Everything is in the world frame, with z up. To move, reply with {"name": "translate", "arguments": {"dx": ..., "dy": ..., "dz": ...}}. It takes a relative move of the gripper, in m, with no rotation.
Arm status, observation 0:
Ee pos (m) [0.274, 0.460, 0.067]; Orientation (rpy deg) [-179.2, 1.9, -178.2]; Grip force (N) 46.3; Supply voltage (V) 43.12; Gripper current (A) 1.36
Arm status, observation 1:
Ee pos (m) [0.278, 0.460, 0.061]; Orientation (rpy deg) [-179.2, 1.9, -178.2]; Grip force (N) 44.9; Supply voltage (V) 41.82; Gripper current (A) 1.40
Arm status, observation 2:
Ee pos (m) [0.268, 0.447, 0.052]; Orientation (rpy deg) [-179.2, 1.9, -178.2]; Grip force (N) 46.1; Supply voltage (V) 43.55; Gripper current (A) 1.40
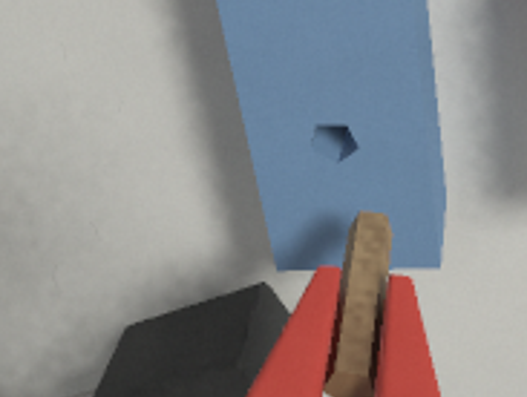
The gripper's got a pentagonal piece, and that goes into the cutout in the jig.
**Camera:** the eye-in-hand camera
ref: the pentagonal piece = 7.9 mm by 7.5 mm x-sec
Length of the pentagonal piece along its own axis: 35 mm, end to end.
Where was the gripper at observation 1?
[0.278, 0.460, 0.061]
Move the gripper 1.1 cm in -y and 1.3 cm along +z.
{"name": "translate", "arguments": {"dx": 0.000, "dy": -0.011, "dz": 0.013}}
